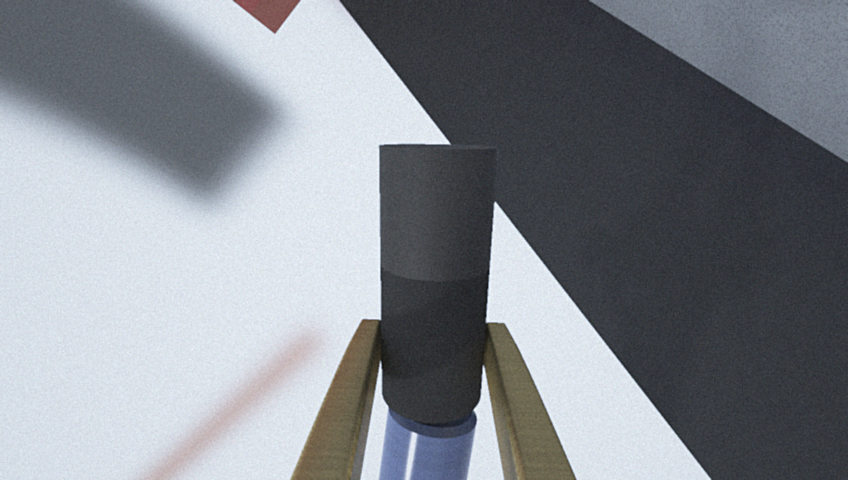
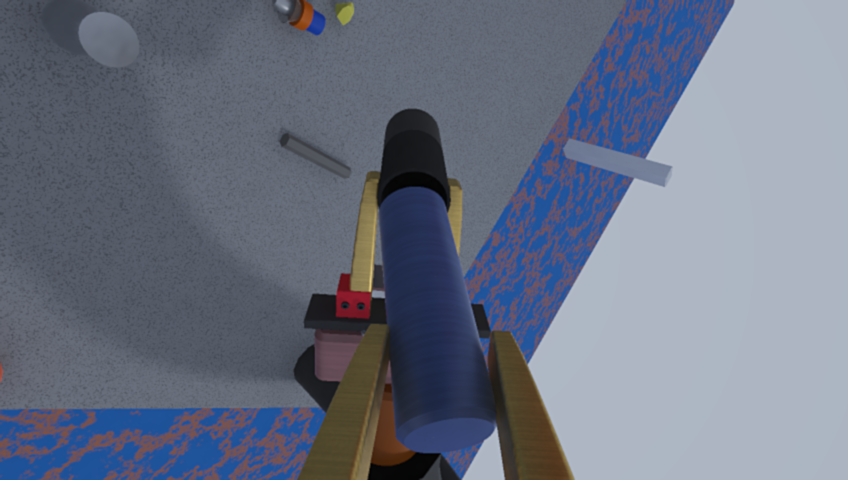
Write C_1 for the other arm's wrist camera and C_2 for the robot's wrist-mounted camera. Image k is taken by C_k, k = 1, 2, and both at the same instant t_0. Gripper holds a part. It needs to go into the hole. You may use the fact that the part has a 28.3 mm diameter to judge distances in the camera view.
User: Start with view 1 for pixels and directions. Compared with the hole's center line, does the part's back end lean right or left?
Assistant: Left

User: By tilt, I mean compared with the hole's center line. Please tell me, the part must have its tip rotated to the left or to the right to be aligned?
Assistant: To the left.

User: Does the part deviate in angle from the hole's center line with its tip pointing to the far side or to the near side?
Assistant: Far side

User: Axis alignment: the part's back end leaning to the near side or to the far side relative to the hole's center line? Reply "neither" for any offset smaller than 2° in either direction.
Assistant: Near side

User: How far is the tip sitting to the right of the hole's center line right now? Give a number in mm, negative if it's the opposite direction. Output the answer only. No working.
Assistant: 1

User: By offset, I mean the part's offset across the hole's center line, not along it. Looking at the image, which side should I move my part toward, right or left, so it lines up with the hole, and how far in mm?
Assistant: Left, 1 mm

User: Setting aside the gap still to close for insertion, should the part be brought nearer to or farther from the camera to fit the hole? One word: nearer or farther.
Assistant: farther

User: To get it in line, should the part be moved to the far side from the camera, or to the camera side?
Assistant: To the far side from the camera, 2 mm.

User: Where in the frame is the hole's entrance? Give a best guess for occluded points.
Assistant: [431, 388]

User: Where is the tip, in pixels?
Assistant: [433, 404]

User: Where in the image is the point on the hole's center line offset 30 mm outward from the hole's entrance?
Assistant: [429, 465]

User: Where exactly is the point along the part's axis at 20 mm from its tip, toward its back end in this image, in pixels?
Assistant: [424, 462]

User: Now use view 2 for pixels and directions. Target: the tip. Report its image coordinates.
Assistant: [411, 210]

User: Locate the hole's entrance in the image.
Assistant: [414, 201]

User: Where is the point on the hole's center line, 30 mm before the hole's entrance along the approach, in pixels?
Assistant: [415, 243]

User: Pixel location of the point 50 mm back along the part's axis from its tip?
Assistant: [428, 307]

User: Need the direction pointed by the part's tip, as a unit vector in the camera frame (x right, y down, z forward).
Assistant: [-0.13, -0.71, 0.69]

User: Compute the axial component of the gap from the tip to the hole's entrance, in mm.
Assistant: 4 mm

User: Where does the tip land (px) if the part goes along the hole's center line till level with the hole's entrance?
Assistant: [411, 205]

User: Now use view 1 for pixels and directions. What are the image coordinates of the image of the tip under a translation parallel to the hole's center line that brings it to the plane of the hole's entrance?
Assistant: [434, 392]

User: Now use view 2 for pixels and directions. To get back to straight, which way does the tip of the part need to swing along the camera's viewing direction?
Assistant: Away from the camera

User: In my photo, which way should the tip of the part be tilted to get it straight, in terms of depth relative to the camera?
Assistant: Away from the camera
